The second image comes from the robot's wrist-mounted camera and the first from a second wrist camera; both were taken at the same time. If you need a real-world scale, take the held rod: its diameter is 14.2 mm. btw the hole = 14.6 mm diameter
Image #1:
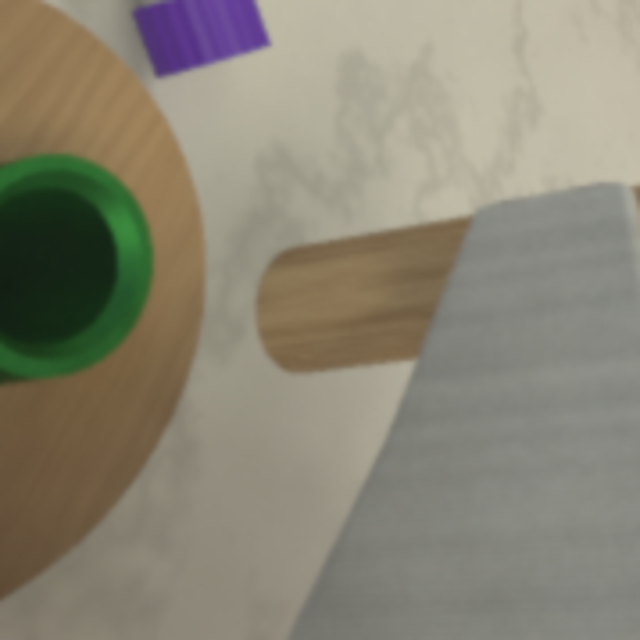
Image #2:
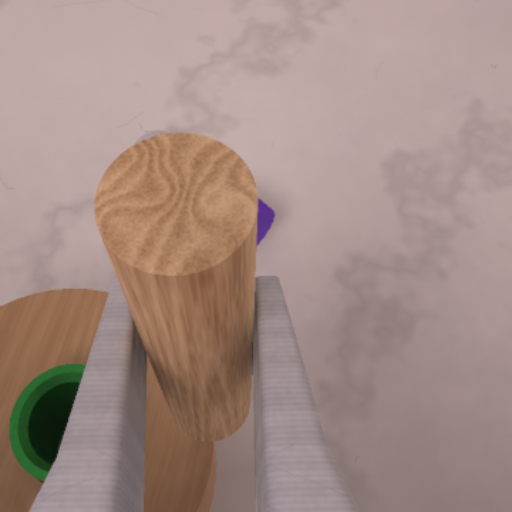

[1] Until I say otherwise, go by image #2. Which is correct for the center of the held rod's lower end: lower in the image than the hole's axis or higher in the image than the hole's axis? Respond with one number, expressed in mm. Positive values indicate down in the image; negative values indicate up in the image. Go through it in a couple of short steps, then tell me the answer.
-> Tip at (209, 398), hole at (67, 421)
Gap along the axis ≈ 6.2 mm
Pushed straight in, it lands at (210, 407)
Its miss has a component of 13.9 px up in the image
Scale that way ≈ 5.81 px/mm
Offset = 13.9 / 5.81 = 2.4 mm
So: -2.4
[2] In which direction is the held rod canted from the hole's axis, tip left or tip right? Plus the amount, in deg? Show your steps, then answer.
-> Tip at (209, 398)
50 mm back along its center line: (190, 286)
If it were straight, that would be at (198, 282)
The difference has a component of 7.5 px left
At about 9.04 px/mm, that's 7.5 / 9.04 = 0.8 mm
Its rear end leans asin(0.8 / 50) = 1° that way, so its tip points right
So: right, 1°
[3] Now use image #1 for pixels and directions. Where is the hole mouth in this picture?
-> (61, 262)
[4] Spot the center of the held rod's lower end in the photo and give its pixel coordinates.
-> (301, 308)
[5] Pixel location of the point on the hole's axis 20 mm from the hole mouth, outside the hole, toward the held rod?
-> (232, 229)
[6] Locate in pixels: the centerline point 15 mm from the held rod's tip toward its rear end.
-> (411, 292)
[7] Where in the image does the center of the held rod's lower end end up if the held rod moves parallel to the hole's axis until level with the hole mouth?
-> (257, 315)
